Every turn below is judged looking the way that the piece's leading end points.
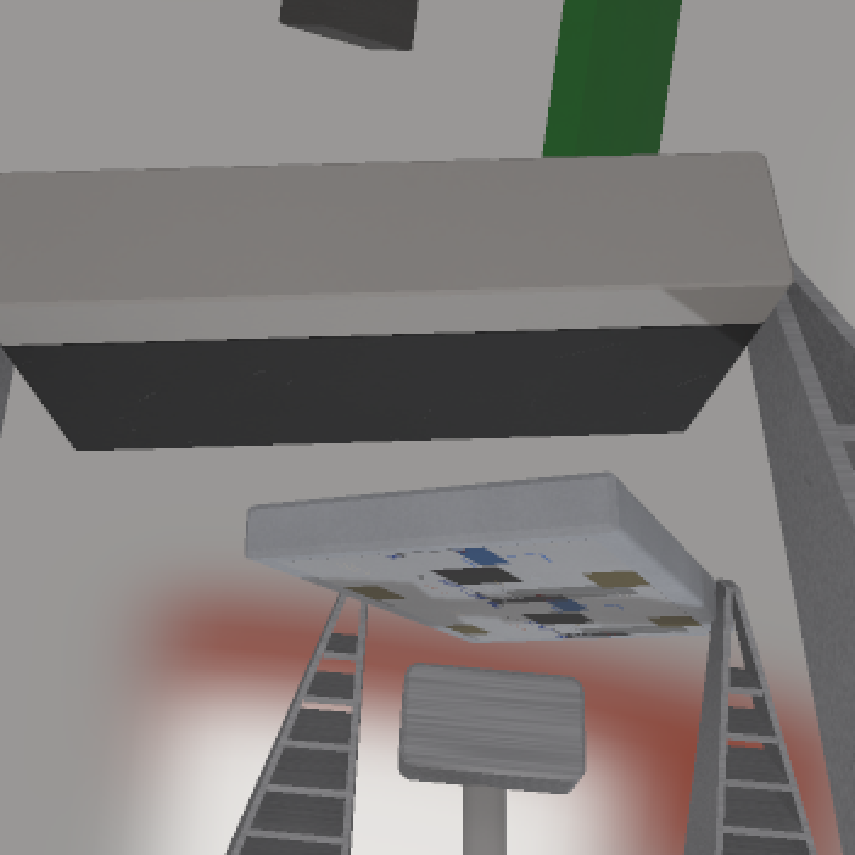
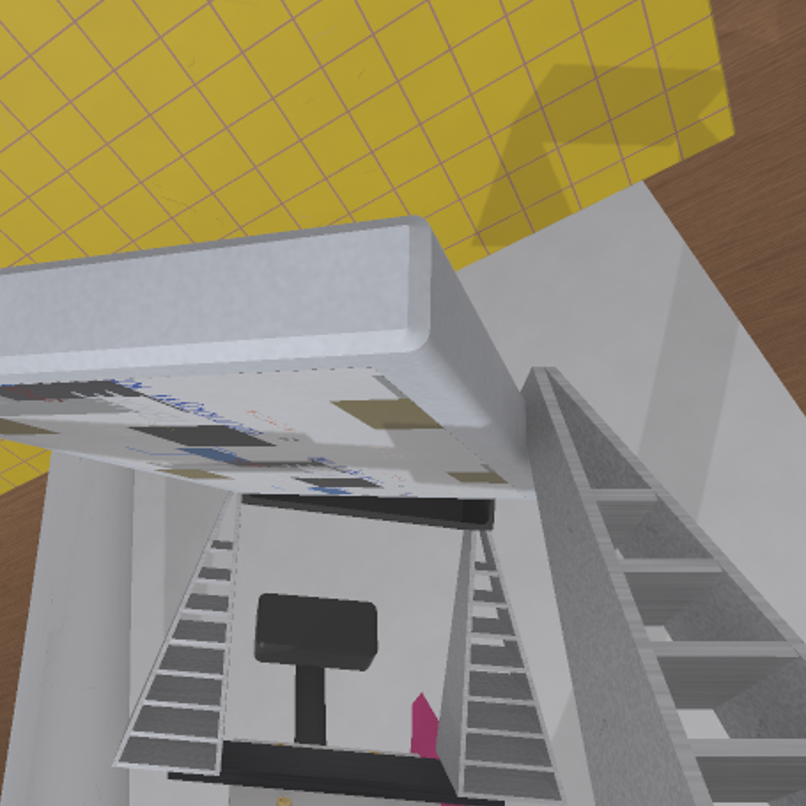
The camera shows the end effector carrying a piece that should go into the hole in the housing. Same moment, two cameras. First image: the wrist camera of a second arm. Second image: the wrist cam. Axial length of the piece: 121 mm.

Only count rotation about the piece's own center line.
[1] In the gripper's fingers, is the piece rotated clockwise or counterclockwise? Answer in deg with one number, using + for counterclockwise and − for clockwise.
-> -4
